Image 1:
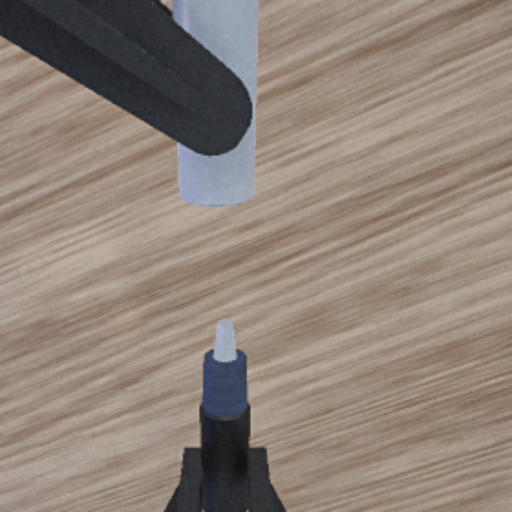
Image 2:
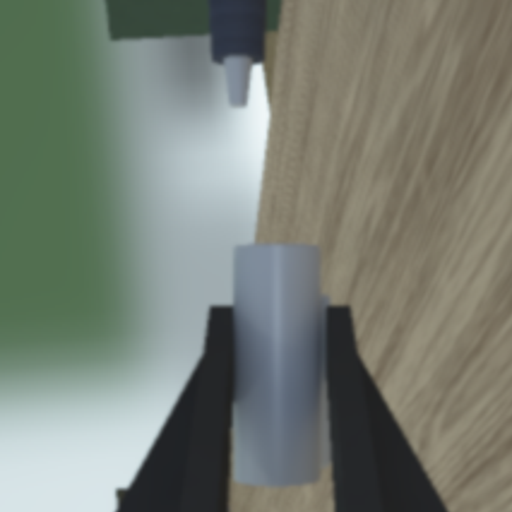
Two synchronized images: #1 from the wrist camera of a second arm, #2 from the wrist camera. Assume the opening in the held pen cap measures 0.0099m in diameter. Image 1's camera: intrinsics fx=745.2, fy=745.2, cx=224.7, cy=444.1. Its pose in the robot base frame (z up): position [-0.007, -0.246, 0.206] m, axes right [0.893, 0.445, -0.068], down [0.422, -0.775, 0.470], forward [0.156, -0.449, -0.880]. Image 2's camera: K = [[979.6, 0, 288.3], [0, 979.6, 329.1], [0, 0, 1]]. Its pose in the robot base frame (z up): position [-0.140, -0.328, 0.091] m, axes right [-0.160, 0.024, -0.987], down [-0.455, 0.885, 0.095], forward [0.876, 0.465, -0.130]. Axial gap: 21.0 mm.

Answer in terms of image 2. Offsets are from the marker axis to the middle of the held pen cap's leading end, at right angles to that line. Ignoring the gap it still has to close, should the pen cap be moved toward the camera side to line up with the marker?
No

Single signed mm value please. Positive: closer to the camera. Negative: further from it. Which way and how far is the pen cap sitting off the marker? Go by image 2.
1.2

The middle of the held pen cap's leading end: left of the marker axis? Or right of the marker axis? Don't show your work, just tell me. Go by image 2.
Right

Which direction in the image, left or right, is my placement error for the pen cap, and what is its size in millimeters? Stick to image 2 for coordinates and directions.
Right, 5.6 mm

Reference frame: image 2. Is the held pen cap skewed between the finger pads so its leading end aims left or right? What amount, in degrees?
0 degrees
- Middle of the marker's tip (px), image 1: [225, 322]
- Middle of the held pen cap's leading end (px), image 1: [216, 196]
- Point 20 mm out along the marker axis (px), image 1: [224, 211]
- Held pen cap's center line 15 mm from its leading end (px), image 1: [216, 101]
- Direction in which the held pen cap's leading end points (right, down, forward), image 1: [0.00, 0.84, 0.55]
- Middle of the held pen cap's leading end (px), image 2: [277, 246]
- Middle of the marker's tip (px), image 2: [238, 106]
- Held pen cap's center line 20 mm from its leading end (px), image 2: [277, 380]
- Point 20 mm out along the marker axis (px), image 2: [239, 240]
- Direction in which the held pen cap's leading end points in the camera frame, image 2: [0.00, -1.00, -0.02]
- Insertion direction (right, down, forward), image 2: [-0.01, -1.00, -0.02]
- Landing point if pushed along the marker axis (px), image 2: [276, 104]
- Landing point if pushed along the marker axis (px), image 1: [217, 310]

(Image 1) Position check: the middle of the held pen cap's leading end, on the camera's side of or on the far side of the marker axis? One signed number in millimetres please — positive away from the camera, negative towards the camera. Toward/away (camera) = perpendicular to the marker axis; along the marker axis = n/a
5.6
